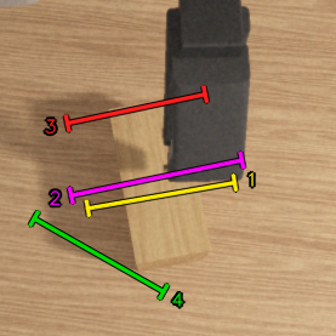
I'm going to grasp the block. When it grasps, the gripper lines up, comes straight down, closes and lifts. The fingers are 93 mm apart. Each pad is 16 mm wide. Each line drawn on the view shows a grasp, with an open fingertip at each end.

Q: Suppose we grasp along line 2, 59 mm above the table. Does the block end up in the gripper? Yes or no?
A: No
